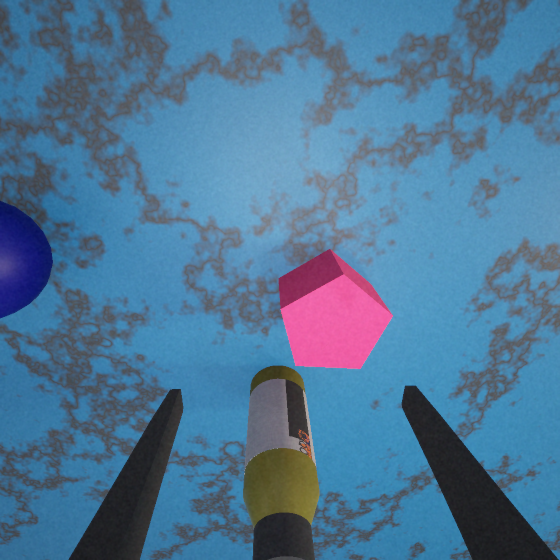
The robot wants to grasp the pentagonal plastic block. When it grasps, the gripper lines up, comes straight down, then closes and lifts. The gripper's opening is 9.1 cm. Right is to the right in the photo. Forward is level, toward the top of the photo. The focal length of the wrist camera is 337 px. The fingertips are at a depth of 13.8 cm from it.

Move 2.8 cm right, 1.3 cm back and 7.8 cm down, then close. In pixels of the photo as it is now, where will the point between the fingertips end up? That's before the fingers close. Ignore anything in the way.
[328, 325]

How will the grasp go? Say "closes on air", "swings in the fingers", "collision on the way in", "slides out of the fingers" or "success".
success

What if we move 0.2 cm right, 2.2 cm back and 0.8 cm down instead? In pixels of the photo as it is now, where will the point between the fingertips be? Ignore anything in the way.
[295, 422]

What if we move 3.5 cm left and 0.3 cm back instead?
[208, 405]
